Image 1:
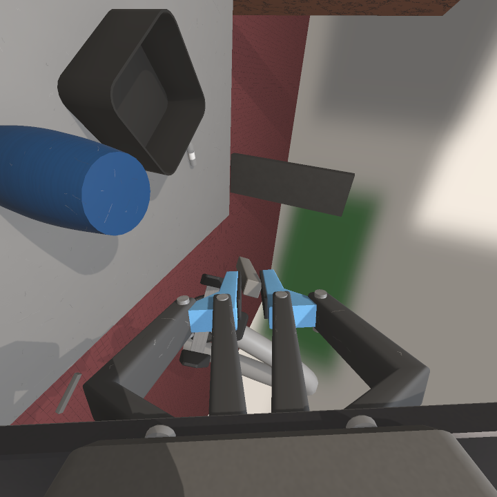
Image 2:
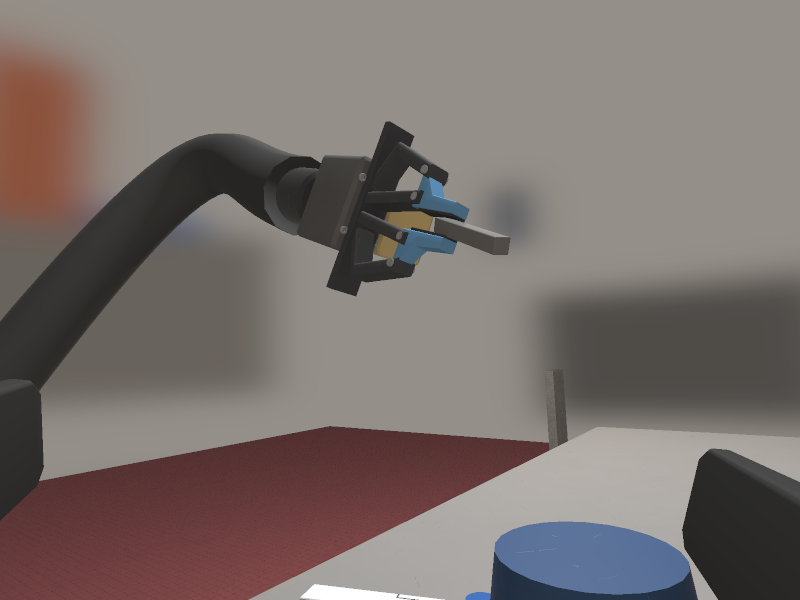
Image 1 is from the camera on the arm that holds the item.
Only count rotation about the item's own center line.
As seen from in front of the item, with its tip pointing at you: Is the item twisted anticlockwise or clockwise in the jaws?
Anticlockwise

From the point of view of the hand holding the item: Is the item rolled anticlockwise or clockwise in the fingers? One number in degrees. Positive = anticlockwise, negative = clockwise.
-20

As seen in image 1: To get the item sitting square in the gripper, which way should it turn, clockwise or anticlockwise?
Anticlockwise
